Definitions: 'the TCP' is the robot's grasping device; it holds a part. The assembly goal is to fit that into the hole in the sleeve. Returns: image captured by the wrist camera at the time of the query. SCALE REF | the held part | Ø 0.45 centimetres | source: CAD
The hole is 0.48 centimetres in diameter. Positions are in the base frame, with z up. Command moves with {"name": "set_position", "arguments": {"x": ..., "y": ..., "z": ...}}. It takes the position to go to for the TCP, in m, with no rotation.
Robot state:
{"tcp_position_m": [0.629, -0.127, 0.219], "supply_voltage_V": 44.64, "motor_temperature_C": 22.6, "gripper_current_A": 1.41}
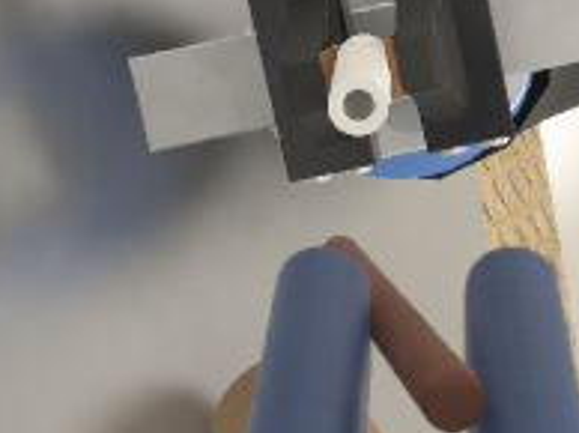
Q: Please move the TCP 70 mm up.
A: {"name": "set_position", "arguments": {"x": 0.629, "y": -0.127, "z": 0.289}}

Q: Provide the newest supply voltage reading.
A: 44.64 V
